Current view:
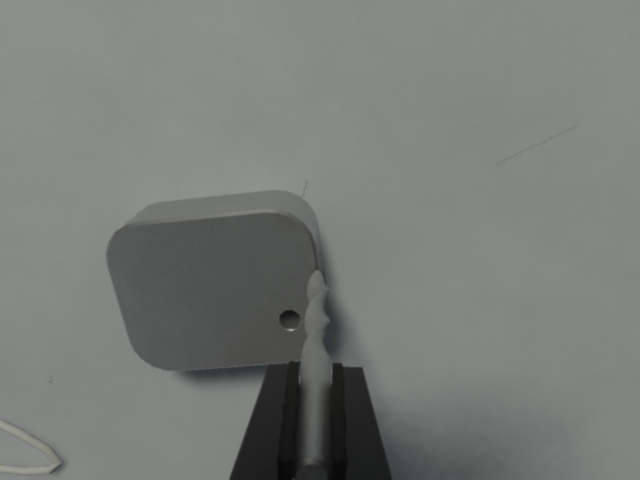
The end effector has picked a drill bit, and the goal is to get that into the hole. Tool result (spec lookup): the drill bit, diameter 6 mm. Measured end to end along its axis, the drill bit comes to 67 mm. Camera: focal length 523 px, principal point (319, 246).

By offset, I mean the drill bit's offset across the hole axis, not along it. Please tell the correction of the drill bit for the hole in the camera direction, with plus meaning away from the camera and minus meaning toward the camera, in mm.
+14 mm

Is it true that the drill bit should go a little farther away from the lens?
Yes

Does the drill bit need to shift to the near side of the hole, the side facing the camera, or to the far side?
far

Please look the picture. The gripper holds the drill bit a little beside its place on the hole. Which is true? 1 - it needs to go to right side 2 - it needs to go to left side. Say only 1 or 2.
2

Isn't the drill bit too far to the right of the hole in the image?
Yes
